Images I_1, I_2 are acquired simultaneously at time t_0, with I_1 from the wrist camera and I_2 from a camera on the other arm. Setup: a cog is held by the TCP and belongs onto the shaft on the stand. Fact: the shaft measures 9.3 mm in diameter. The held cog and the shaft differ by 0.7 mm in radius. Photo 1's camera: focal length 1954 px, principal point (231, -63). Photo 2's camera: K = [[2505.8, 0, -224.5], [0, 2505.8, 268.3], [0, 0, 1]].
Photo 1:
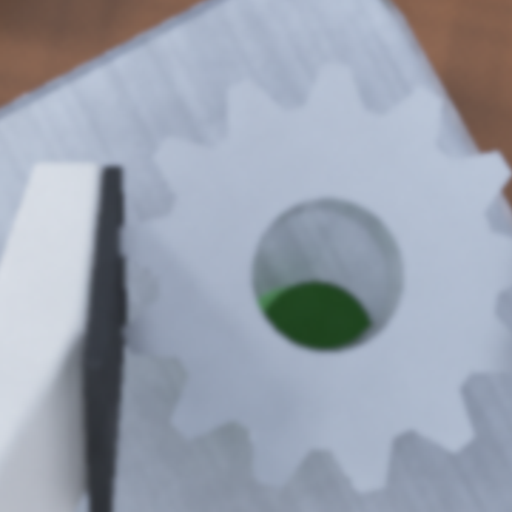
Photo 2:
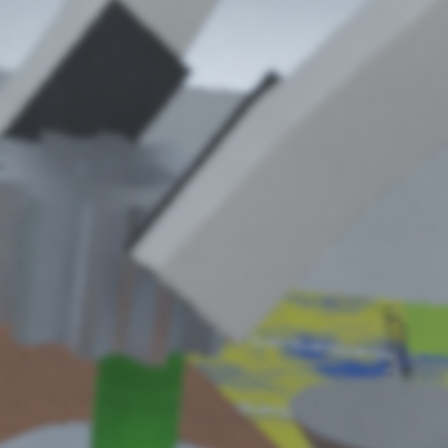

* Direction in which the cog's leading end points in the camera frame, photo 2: [-0.07, 0.95, 0.32]
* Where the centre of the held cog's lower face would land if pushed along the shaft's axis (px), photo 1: (317, 280)
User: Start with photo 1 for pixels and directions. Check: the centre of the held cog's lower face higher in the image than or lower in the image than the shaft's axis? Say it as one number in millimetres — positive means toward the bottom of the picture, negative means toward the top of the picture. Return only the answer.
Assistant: -5
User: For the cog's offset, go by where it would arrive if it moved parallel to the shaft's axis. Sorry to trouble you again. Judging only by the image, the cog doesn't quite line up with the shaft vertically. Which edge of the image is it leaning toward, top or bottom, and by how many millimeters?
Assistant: Top, 5 mm
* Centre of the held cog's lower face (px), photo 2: (106, 313)
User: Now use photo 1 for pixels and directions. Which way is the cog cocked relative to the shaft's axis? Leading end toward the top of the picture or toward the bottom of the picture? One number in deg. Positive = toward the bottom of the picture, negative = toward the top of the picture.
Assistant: 0.1
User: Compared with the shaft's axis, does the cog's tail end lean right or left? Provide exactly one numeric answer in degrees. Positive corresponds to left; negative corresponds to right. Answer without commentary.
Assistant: 3.2
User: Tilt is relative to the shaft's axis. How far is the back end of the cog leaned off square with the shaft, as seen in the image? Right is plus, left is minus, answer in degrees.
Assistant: -3.2°
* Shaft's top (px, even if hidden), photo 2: (145, 319)
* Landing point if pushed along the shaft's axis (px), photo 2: (105, 322)
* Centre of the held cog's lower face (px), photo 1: (318, 280)
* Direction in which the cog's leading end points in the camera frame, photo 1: [0.00, 0.20, 0.98]
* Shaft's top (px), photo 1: (316, 340)
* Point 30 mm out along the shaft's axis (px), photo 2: (171, 37)
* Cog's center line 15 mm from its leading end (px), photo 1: (327, 274)
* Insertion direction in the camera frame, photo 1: [-0.06, 0.20, 0.98]
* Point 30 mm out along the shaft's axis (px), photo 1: (362, 343)
